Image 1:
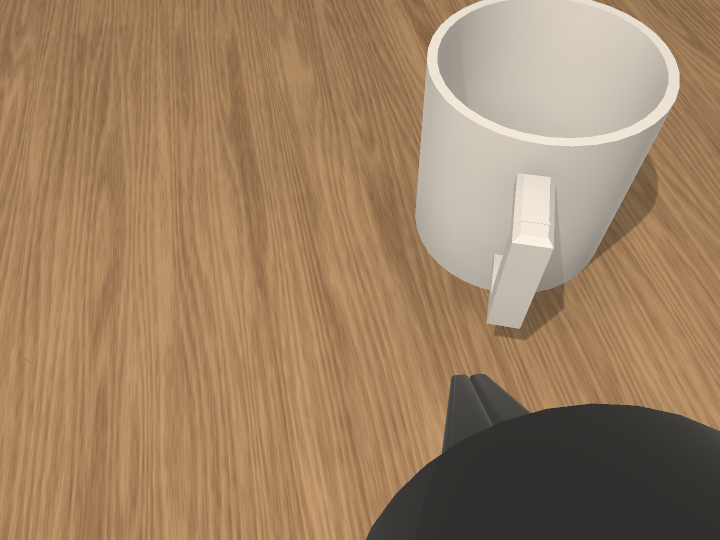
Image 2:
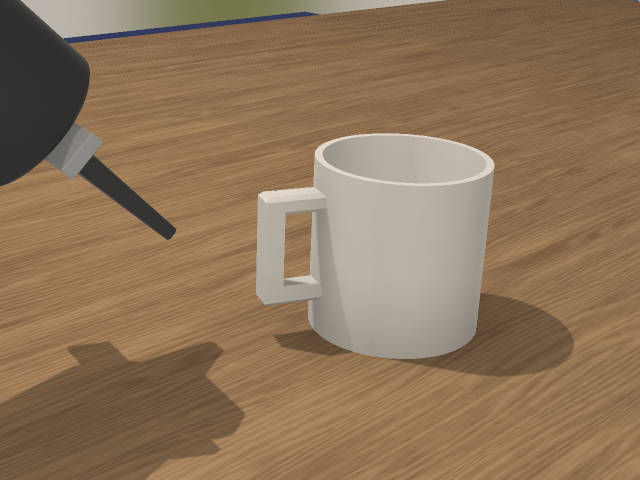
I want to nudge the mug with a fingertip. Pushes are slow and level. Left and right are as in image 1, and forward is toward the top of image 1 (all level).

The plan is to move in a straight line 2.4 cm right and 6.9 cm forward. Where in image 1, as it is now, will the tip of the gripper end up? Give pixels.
(516, 197)

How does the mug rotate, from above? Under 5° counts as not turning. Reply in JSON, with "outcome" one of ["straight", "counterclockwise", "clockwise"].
{"outcome": "straight"}
